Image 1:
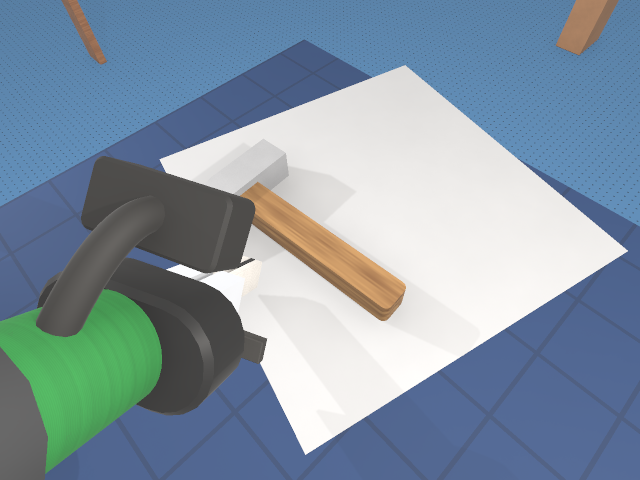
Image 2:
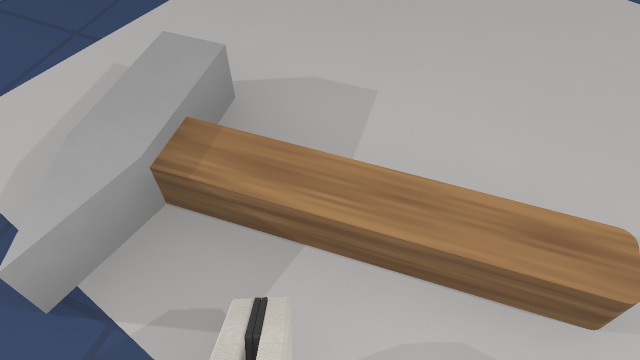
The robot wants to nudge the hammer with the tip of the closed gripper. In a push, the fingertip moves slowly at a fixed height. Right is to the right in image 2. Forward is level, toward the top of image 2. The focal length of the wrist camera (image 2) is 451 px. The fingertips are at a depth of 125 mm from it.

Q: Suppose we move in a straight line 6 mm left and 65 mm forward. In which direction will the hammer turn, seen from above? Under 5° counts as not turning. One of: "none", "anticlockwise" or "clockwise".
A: anticlockwise
